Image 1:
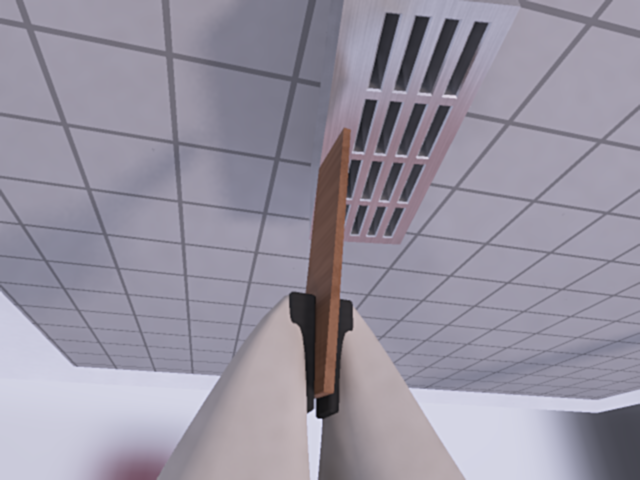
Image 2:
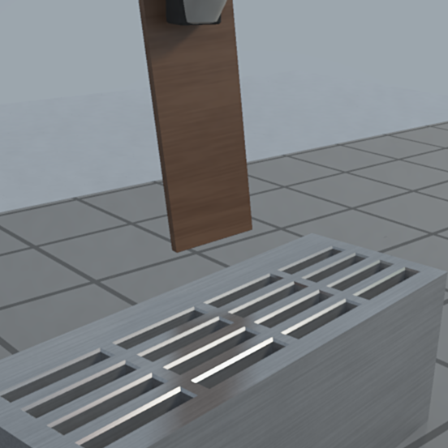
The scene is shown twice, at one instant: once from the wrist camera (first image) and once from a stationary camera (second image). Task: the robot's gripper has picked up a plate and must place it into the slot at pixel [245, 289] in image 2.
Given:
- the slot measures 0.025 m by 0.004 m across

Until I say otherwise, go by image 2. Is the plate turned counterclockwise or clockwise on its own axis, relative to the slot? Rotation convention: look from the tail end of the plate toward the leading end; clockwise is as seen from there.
clockwise
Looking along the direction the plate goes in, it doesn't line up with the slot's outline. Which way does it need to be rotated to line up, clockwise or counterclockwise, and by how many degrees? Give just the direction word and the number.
counterclockwise 14
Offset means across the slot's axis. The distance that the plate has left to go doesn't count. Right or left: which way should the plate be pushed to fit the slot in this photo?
It should be pushed to the right.
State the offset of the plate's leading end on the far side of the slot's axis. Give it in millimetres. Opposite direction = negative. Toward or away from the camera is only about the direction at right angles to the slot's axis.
+7.2
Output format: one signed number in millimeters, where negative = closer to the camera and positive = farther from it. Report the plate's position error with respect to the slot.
7.2
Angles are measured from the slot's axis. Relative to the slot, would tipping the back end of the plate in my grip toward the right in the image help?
Yes
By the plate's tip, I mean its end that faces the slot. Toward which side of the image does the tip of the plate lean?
Right
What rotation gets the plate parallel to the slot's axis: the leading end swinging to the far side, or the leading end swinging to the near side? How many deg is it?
0°
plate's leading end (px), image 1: (333, 149)
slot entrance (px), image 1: (364, 128)
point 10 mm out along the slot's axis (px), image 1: (366, 149)
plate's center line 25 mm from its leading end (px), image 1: (328, 212)
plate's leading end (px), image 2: (213, 240)
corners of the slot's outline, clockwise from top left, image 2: (206, 302), (270, 274), (281, 278), (218, 306)
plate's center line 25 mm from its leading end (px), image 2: (202, 145)
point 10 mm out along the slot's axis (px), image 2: (245, 253)
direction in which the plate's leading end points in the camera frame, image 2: [0.08, 0.90, 0.43]
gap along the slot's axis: 11.0 mm
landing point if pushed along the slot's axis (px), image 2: (213, 278)
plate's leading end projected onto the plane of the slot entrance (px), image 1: (333, 126)
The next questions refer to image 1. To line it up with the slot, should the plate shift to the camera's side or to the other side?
the other side
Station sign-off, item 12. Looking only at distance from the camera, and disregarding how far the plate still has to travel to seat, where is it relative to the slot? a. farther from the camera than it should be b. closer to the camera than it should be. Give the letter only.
b
